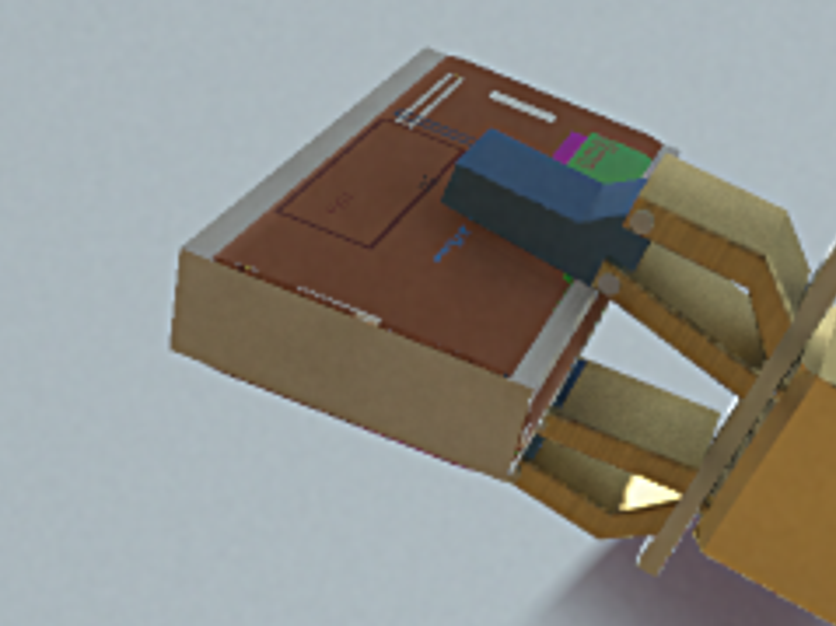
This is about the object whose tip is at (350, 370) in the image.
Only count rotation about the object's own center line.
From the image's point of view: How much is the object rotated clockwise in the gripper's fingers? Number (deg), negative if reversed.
-9

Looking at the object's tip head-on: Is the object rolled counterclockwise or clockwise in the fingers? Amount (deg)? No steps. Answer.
counterclockwise, 9 deg

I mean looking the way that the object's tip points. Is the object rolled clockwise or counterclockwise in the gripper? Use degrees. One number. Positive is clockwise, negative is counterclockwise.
9

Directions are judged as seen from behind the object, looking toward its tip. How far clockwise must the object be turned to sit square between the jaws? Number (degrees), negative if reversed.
-9
